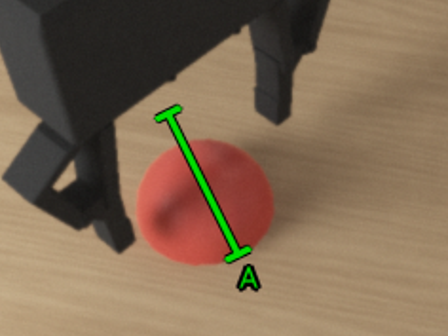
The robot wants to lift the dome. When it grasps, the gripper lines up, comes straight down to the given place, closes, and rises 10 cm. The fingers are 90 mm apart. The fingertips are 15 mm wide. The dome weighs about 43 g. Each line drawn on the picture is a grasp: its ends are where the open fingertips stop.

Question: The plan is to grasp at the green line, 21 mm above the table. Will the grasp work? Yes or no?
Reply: No
